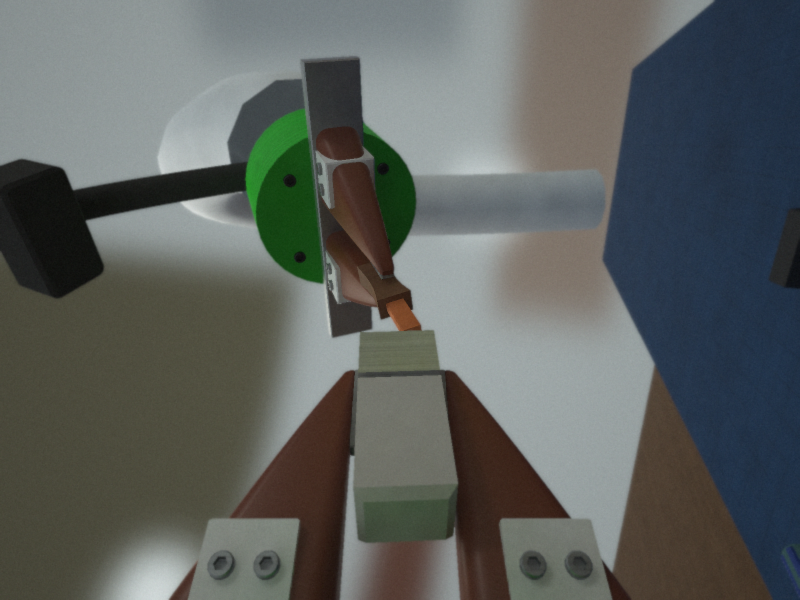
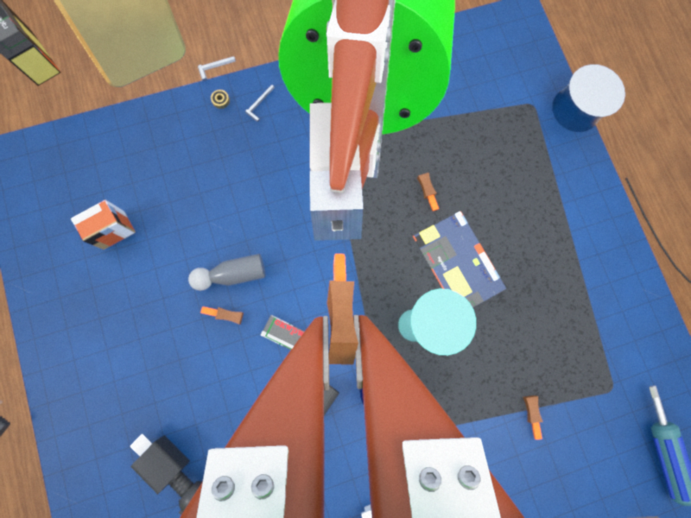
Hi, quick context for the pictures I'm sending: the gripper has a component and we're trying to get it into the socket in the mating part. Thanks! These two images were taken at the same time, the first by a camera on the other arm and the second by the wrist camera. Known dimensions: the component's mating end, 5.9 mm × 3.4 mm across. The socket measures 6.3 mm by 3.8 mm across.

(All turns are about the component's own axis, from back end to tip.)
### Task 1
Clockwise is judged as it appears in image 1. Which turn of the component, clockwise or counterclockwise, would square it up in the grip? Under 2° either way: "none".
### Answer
clockwise
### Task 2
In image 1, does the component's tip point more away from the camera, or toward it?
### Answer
toward
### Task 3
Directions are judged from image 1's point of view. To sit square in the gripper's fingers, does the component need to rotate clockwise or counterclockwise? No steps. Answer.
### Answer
clockwise
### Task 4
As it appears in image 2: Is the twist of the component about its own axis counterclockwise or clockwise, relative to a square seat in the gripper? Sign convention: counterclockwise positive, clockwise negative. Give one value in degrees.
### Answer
-7
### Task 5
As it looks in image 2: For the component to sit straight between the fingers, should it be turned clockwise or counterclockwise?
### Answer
counterclockwise
